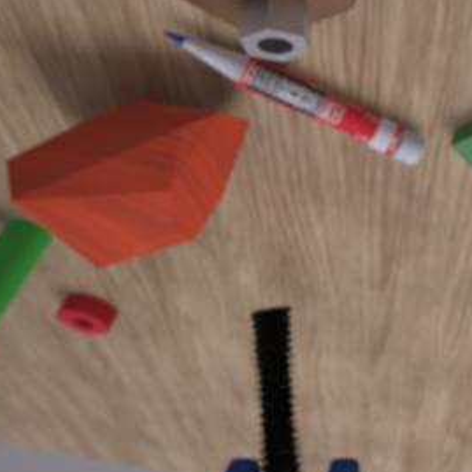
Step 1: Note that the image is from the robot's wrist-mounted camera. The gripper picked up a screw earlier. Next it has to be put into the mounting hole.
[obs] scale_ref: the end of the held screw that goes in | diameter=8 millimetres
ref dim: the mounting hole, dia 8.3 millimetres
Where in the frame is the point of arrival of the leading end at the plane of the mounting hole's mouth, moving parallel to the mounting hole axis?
(281,40)

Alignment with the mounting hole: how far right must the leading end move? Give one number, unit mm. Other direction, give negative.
-1.4

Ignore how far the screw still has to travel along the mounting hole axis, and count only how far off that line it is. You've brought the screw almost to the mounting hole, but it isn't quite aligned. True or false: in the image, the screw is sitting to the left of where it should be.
False

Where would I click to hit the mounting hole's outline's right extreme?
(293,47)

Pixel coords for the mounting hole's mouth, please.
(275,46)

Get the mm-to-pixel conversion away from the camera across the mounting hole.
2.0

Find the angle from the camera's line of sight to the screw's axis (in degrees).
83°

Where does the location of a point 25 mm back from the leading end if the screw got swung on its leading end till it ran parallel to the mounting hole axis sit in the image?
(265,454)

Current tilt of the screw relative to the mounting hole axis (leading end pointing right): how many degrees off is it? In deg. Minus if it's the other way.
-6

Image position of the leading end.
(271,309)

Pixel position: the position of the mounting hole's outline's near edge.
(275,37)

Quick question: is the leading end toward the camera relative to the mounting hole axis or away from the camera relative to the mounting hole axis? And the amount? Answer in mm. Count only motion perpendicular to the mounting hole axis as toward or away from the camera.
Toward, 3.2 mm

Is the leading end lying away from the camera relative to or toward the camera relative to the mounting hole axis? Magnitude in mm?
Toward, 3.2 mm

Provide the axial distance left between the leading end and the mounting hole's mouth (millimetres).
59.3 mm
